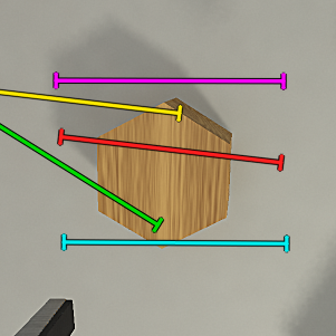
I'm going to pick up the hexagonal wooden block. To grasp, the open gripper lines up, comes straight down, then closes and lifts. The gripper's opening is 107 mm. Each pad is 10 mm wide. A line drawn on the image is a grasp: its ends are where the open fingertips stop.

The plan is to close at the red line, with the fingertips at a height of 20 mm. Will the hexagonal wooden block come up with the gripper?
Yes
